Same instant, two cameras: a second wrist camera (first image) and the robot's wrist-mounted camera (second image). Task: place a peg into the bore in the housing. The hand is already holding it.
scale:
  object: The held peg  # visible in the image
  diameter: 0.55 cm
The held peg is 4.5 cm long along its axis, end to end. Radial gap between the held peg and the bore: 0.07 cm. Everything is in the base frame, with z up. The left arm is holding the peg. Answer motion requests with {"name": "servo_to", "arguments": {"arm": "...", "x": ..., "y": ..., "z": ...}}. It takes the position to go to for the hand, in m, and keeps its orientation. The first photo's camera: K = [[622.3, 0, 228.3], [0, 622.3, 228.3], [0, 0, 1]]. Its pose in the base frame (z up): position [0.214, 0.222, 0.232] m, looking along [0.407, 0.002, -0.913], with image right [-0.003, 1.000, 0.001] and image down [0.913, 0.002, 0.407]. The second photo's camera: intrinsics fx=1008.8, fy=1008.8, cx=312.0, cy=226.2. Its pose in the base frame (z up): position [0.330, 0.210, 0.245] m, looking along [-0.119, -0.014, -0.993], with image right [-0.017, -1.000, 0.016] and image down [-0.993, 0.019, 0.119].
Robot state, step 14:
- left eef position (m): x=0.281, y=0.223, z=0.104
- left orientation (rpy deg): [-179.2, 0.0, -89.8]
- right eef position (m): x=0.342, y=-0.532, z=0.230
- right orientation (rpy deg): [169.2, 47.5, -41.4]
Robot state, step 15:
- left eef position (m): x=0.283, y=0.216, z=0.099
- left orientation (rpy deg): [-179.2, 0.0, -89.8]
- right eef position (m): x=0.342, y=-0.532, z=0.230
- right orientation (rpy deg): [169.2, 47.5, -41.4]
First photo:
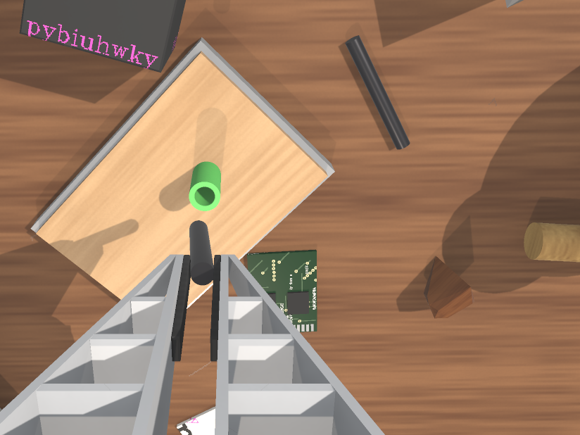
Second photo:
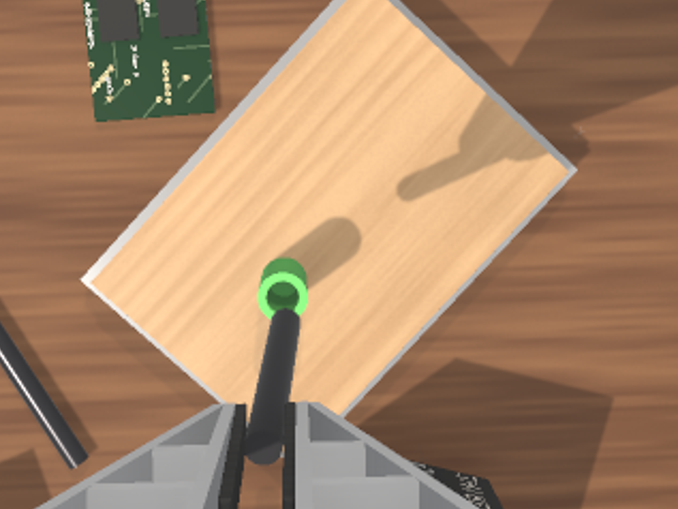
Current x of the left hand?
0.283
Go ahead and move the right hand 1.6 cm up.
{"name": "servo_to", "arguments": {"arm": "right", "x": 0.342, "y": -0.532, "z": 0.246}}
